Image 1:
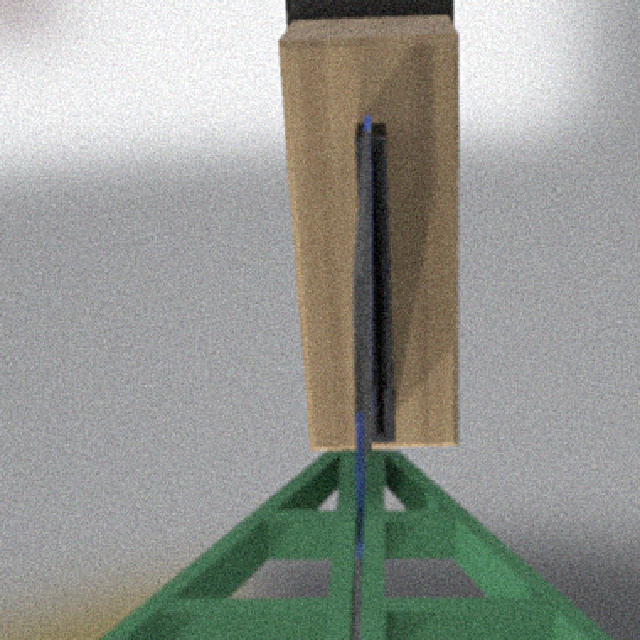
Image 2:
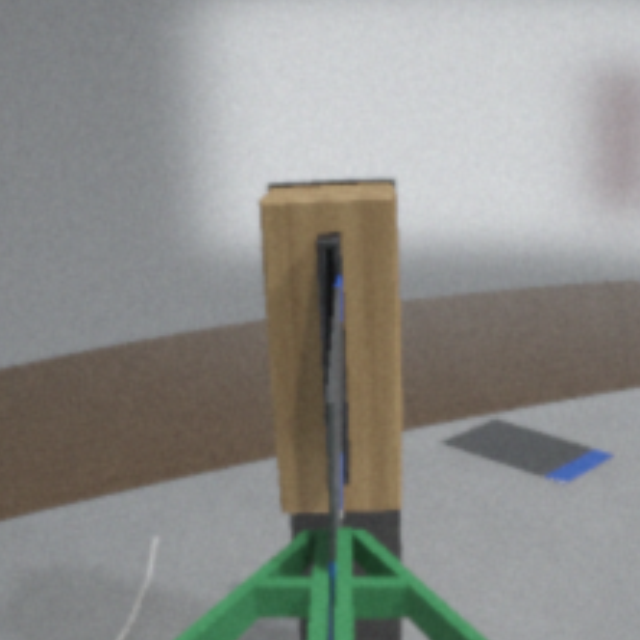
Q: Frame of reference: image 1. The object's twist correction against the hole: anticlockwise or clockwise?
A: The twist correction is anticlockwise.

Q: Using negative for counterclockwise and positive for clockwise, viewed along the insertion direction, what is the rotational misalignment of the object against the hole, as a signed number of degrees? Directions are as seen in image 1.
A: +2.0°

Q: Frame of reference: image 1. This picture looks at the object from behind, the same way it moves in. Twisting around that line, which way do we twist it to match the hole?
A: Counterclockwise.

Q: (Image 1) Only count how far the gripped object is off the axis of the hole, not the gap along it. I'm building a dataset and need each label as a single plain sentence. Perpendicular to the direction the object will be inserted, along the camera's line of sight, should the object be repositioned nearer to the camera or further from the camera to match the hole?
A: It should be repositioned further from the camera.

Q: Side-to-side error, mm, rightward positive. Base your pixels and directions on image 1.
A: -1.5 mm
